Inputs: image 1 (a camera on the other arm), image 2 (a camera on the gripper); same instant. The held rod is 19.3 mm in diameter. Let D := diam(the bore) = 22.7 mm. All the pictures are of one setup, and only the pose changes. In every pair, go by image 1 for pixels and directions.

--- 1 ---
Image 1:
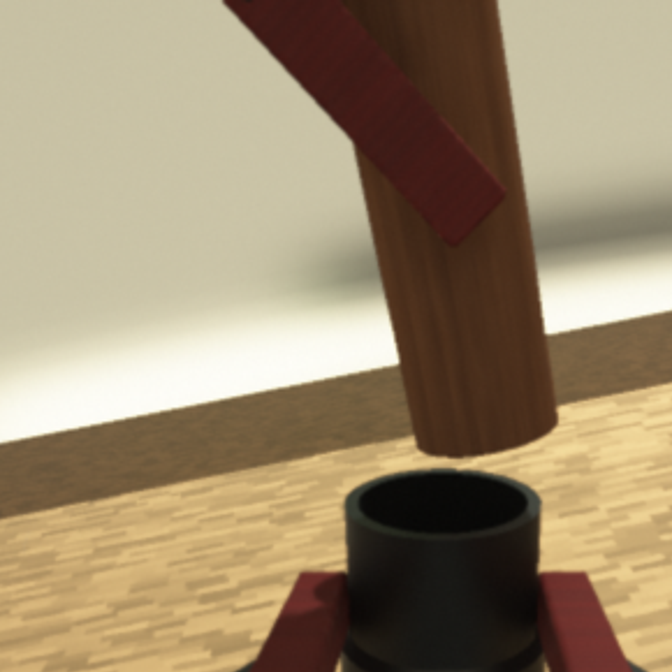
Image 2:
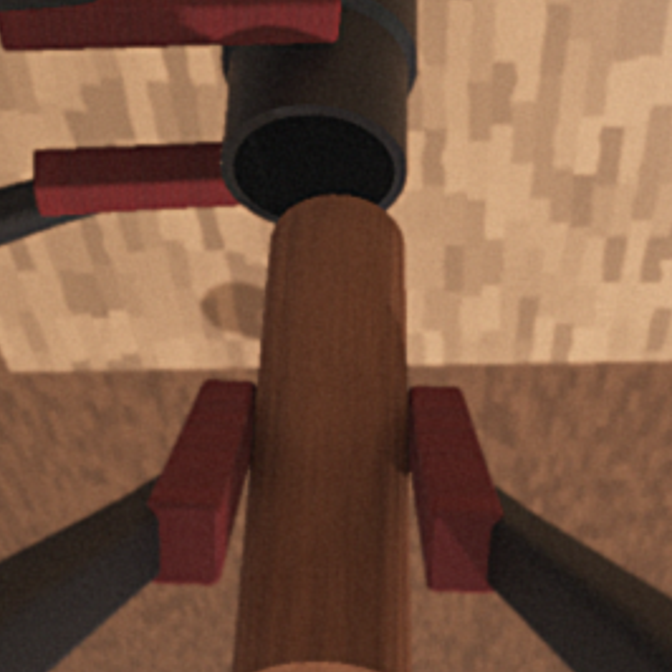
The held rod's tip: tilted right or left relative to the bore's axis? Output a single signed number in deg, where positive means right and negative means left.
10.6
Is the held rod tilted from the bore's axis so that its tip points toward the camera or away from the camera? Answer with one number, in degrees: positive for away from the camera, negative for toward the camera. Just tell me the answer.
0.8
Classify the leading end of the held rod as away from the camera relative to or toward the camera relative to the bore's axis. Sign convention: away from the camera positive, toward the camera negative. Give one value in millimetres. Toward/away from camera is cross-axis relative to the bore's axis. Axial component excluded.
4.1
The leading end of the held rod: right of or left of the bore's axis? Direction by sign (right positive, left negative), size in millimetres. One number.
5.8
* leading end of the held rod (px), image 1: (486, 431)
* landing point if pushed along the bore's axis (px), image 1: (486, 490)

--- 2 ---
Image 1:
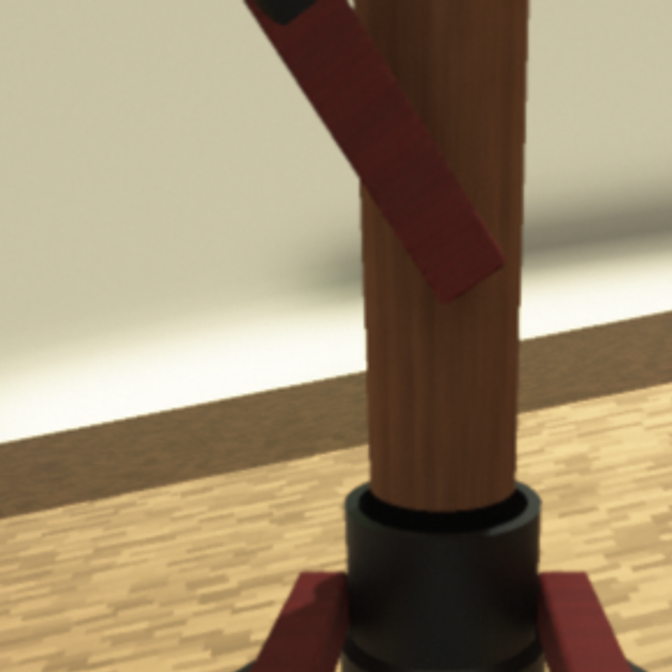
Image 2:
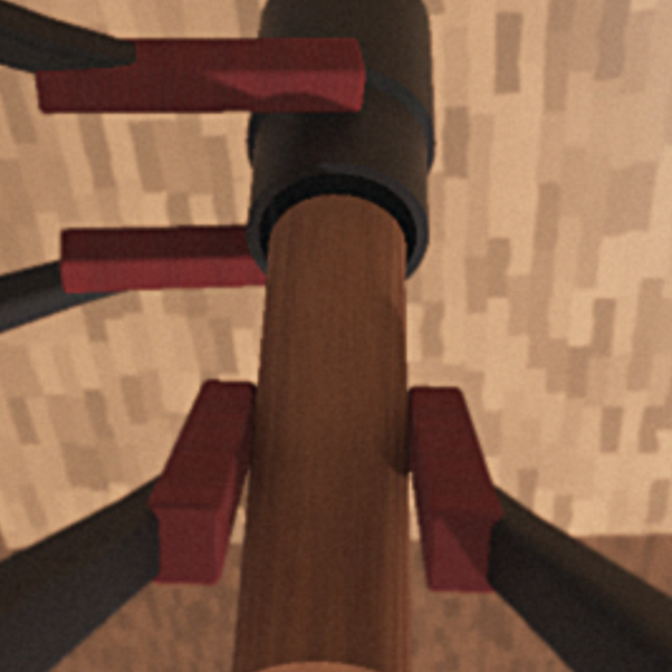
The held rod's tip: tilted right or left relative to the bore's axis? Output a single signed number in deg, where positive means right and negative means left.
0.0
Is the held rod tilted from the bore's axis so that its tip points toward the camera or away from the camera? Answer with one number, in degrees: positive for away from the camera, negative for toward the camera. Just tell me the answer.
0.0
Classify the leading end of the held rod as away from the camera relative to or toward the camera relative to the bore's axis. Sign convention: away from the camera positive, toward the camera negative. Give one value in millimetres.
0.0
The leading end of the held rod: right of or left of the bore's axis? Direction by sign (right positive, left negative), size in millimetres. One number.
0.0
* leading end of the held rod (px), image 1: (442, 484)
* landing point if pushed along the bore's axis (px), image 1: (442, 501)

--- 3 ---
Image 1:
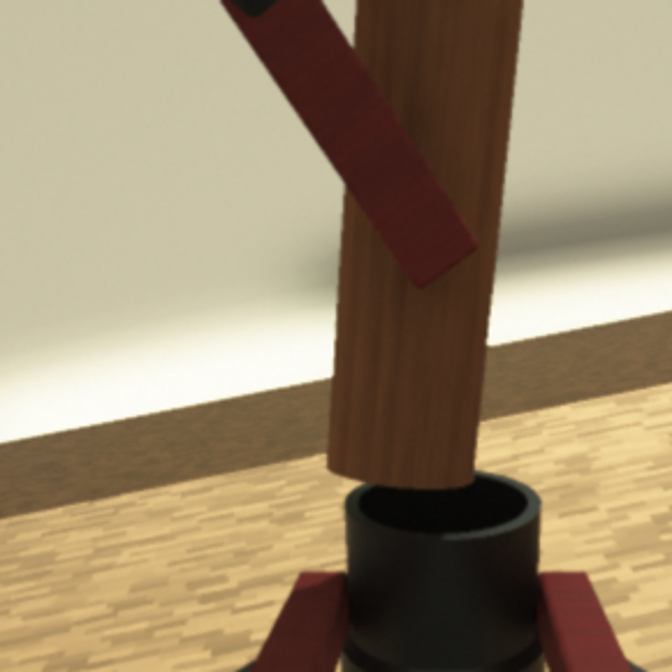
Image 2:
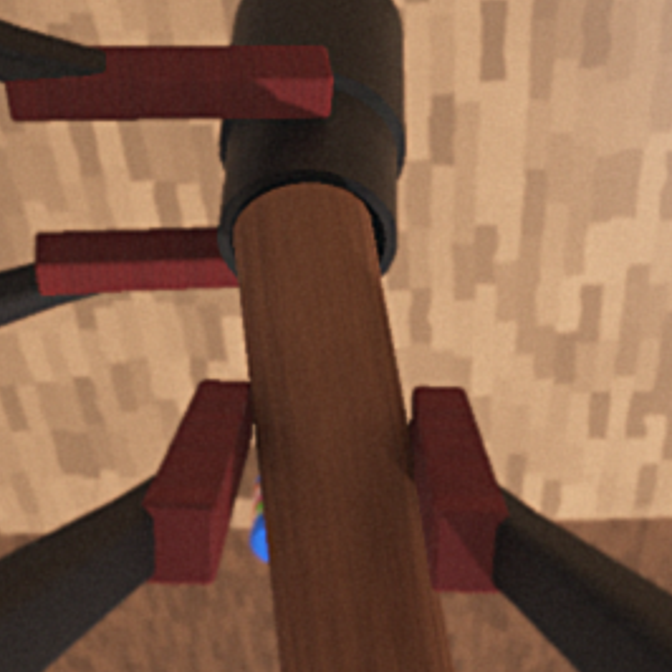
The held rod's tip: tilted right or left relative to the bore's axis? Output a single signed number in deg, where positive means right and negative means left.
-5.9
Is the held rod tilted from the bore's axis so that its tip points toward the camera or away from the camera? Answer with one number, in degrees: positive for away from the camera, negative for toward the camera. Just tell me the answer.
-8.8
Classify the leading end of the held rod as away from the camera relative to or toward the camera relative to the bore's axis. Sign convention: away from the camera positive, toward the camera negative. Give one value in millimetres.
-0.8
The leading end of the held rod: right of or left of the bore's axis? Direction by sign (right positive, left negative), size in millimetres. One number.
-5.6
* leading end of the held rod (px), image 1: (400, 472)
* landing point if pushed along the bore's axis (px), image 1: (400, 503)

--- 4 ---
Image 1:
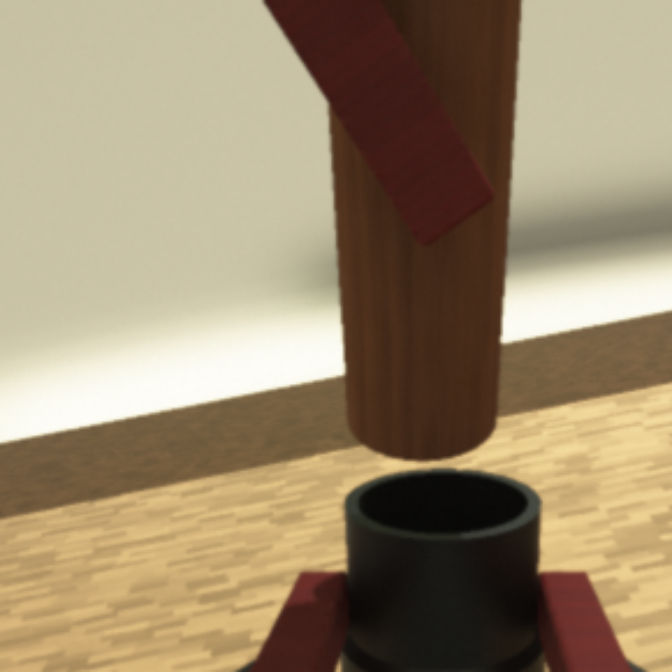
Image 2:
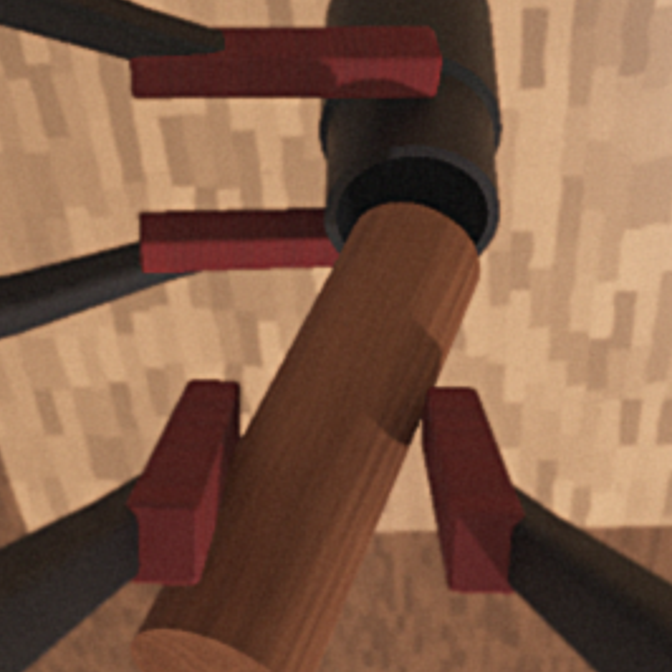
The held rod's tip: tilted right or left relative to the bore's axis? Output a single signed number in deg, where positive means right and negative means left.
-0.7
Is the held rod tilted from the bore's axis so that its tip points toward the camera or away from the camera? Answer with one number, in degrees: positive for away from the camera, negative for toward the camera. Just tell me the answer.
18.5
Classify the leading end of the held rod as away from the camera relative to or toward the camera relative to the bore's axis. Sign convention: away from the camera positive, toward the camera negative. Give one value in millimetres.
-0.1
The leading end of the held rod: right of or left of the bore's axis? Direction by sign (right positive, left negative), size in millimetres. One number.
-2.6
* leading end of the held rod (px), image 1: (422, 415)
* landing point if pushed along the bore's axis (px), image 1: (423, 501)

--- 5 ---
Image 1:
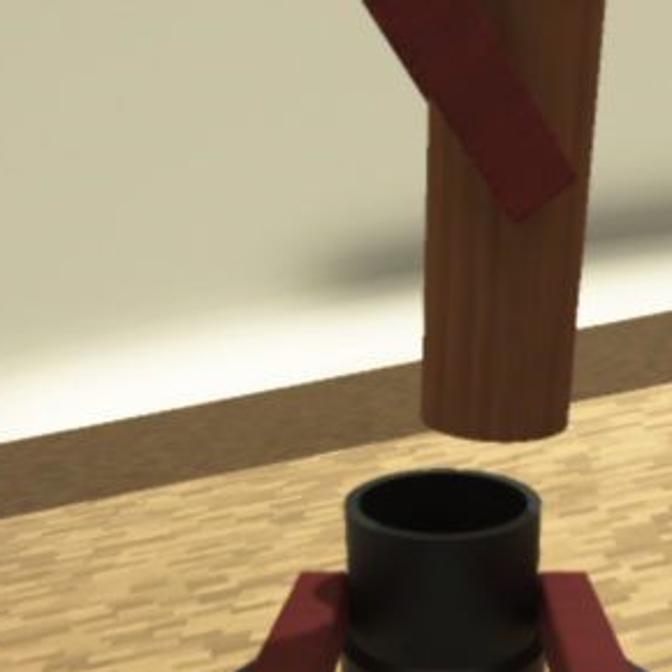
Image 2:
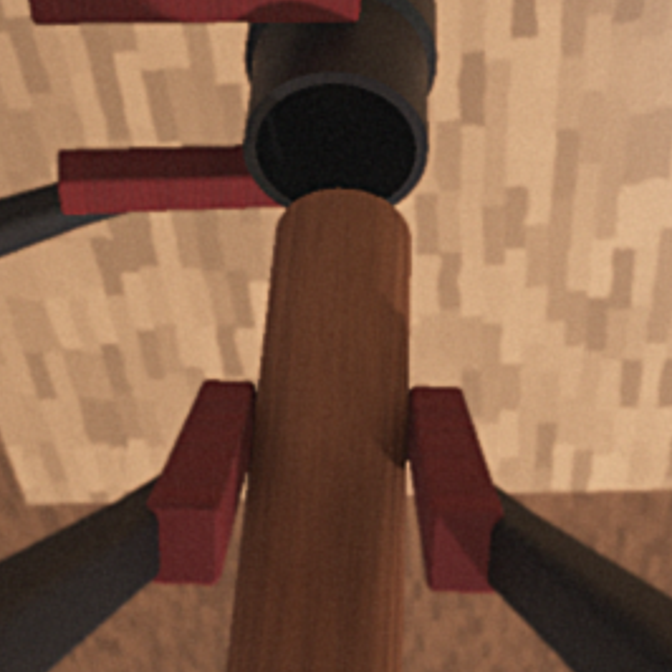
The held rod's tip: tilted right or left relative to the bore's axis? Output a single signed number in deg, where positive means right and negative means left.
-2.1
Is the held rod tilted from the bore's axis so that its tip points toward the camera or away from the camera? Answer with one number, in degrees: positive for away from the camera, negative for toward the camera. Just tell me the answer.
0.7
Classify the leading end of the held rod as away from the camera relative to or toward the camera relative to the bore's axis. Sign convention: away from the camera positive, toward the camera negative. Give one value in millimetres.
2.0
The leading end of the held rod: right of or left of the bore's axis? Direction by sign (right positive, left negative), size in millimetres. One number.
6.7
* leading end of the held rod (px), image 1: (494, 419)
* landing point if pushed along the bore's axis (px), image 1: (492, 496)

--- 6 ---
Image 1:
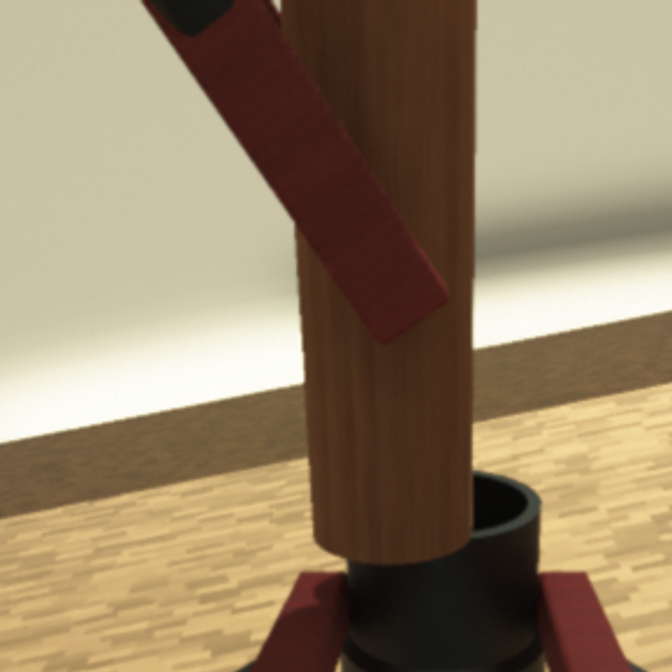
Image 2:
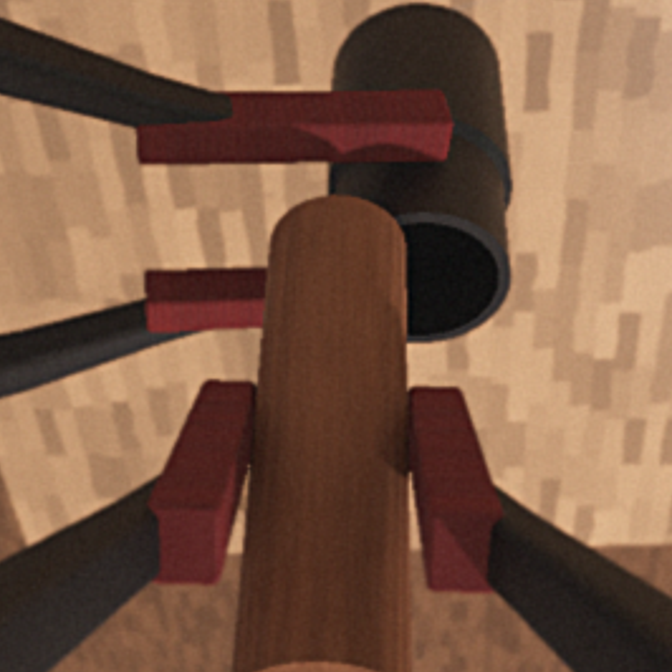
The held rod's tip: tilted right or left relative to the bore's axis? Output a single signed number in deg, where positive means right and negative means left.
0.0
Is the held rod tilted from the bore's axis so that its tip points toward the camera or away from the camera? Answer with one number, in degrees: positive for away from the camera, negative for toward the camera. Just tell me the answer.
0.0
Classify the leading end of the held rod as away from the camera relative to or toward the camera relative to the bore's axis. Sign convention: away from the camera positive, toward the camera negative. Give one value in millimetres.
-12.8
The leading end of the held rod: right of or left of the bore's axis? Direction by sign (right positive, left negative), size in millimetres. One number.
-6.4
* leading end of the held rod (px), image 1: (392, 531)
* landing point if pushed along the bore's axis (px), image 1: (393, 539)
